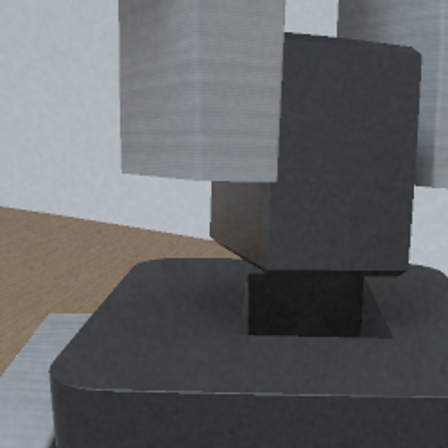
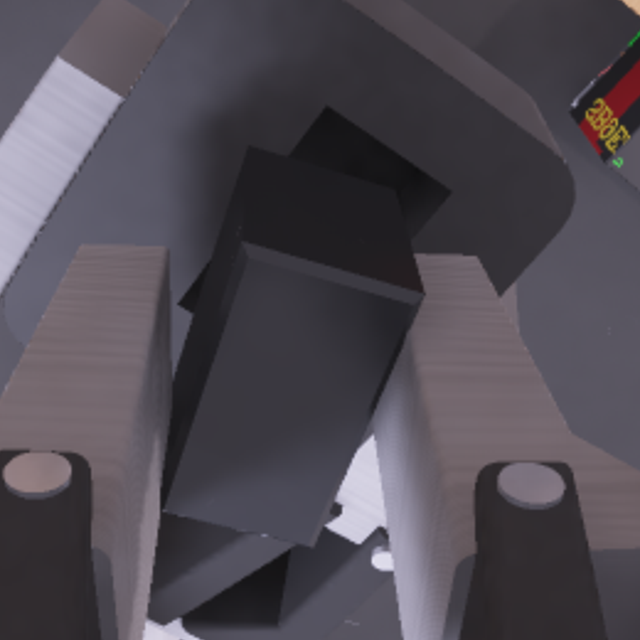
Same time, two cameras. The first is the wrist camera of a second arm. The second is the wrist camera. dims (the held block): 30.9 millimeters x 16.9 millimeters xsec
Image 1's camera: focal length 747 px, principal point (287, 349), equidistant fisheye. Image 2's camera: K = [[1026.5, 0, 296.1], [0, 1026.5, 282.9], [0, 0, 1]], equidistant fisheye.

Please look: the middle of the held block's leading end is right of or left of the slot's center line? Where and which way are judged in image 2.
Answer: Left

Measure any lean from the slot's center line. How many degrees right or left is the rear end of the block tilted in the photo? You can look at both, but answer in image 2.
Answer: 3° right.

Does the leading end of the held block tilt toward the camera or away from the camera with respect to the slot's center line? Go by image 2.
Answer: Away

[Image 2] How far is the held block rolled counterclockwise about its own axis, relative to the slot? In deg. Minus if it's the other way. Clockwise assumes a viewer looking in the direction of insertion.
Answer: 17

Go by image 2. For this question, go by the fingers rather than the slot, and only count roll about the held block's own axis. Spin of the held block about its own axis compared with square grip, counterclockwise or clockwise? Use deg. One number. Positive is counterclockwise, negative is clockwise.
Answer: -16

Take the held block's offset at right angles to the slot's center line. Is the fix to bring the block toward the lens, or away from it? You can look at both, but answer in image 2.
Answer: Toward the lens, 1 mm.
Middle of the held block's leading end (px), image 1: (296, 257)
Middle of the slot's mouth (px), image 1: (310, 300)
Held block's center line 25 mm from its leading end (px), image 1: (306, 66)
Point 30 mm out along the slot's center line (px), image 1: (317, 78)
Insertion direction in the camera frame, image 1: [-0.03, 0.95, 0.32]
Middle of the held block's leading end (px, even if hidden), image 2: (279, 284)
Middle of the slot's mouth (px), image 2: (310, 249)
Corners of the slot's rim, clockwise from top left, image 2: (326, 105), (452, 191), (296, 375), (176, 304)
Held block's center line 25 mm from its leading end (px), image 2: (280, 404)
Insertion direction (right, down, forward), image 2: [0.04, -0.49, 0.87]
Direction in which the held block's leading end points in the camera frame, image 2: [-0.02, -0.45, 0.89]
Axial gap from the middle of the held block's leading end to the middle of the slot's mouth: 7 mm
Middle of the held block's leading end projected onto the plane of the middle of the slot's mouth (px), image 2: (281, 257)
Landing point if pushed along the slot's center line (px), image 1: (295, 306)
